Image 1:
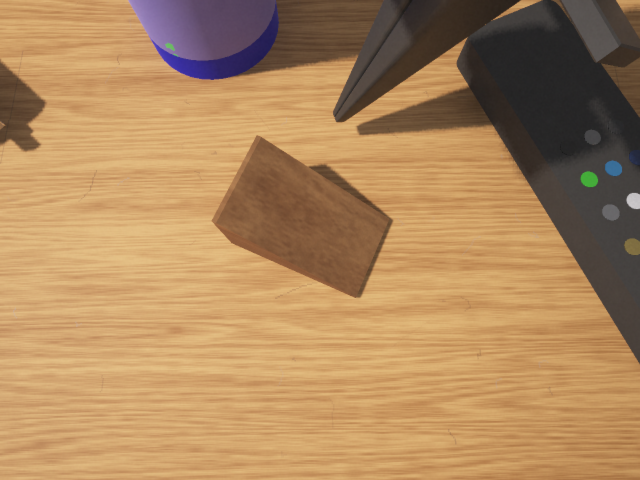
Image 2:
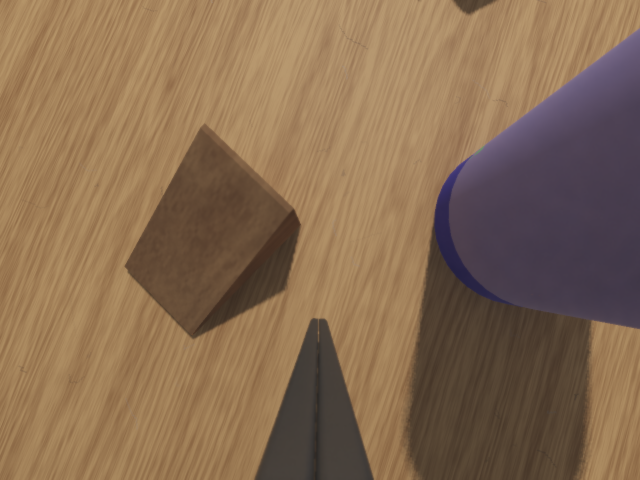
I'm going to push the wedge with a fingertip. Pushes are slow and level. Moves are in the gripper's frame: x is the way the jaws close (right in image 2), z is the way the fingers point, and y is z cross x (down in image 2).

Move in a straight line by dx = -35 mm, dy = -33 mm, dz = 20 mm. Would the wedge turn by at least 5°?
Yes
